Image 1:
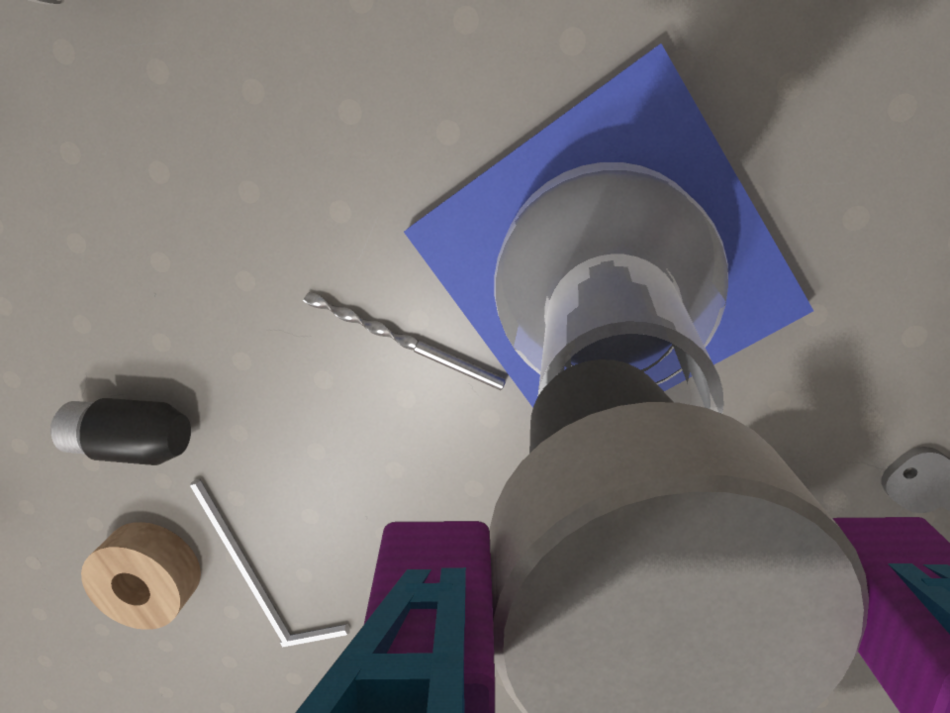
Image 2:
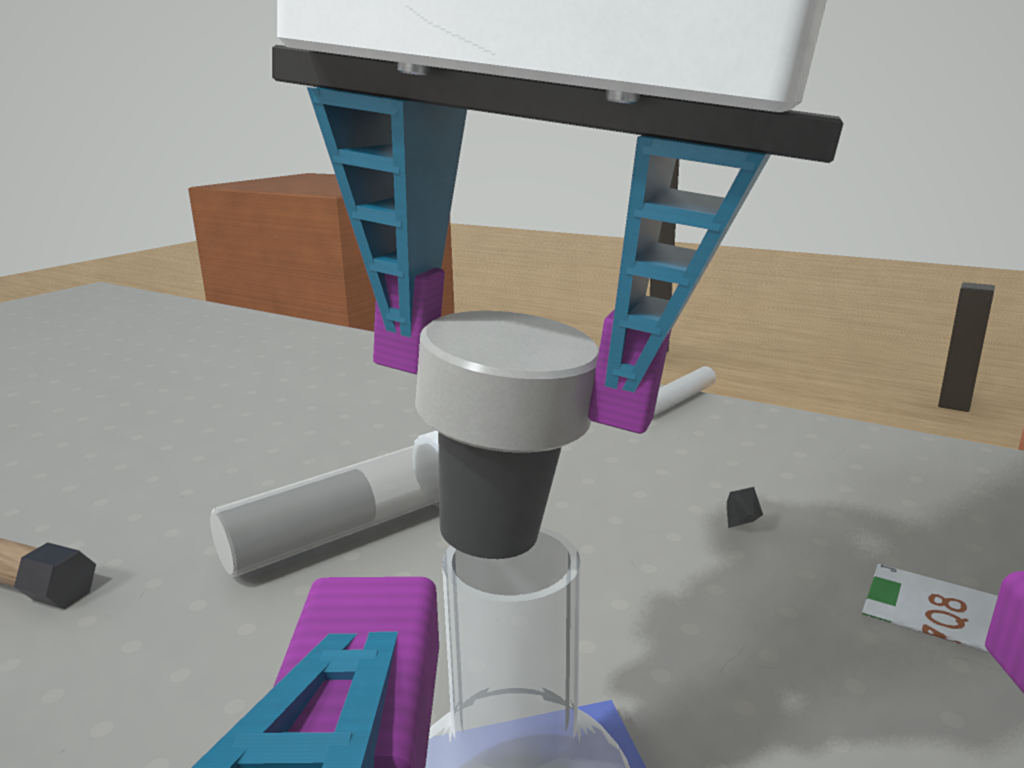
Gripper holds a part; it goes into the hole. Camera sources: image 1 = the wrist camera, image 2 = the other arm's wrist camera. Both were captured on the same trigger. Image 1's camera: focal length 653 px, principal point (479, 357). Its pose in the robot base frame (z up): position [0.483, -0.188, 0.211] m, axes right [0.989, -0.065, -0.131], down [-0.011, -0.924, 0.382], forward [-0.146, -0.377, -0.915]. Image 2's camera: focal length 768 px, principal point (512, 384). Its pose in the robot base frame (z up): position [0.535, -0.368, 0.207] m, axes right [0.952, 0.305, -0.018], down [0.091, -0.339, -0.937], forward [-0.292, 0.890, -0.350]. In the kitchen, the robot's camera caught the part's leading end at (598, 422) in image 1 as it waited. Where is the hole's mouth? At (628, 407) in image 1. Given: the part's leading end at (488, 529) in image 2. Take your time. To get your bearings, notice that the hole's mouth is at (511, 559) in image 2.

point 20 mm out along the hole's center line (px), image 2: (509, 474)
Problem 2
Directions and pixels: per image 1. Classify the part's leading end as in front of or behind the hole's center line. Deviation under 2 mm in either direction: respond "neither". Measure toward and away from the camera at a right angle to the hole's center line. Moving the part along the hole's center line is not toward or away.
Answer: neither
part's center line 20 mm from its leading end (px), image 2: (499, 445)
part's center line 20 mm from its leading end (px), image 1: (626, 498)
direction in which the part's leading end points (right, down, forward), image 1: [-0.01, -0.38, 0.93]
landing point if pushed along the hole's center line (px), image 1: (597, 404)
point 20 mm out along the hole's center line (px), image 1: (640, 475)
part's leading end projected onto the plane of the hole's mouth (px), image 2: (489, 554)
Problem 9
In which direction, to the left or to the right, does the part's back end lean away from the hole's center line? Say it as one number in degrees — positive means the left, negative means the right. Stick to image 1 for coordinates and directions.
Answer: -8
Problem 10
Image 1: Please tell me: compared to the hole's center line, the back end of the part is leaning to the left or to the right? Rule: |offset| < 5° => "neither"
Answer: right
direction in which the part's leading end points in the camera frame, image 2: [-0.11, 0.92, 0.39]
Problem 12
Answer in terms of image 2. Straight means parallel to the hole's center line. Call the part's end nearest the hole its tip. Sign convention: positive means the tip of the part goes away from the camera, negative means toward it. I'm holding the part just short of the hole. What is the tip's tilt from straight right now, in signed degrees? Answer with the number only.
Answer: 3
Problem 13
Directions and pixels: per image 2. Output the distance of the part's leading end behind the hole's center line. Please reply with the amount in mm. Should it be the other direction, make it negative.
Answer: 2.1
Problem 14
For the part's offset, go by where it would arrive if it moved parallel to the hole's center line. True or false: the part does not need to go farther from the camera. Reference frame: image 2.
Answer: True
